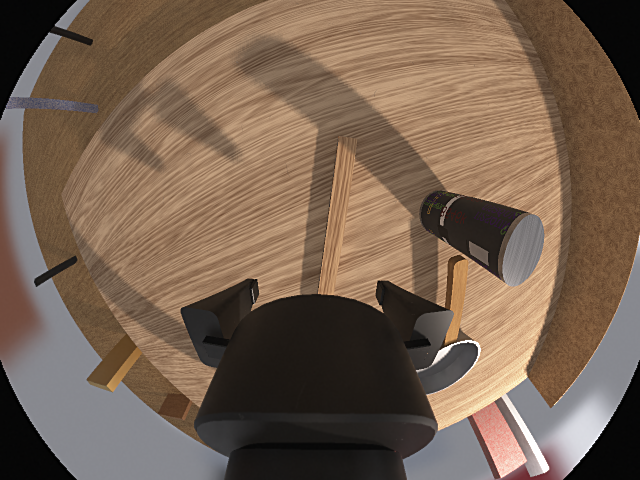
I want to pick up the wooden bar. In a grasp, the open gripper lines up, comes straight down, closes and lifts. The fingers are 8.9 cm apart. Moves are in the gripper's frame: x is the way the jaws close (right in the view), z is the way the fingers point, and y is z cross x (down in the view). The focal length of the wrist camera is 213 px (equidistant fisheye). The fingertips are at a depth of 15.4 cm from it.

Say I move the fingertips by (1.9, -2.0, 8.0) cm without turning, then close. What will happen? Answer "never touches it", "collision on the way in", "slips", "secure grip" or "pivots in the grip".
secure grip
